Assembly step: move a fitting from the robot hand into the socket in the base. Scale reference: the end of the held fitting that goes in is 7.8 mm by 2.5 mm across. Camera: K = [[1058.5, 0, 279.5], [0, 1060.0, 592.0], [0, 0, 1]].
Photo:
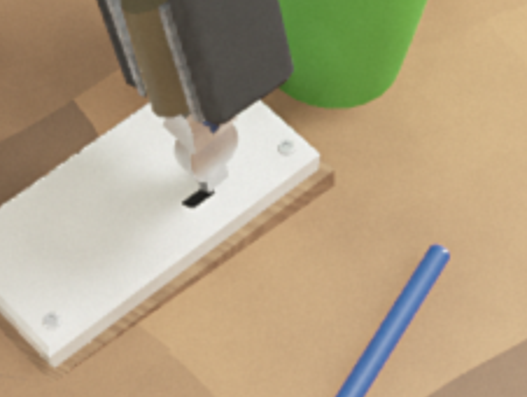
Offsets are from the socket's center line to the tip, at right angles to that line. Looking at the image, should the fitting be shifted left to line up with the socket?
Yes
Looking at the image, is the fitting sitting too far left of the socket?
No
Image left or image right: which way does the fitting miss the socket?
Image right
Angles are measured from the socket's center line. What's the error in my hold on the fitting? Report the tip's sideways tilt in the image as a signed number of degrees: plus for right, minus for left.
7°
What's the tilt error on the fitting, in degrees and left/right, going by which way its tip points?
7° right
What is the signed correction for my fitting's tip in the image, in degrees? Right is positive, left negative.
-7°
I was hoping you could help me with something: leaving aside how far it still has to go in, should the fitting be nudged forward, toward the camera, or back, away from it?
forward
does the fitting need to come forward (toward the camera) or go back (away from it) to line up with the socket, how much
forward, 3 mm
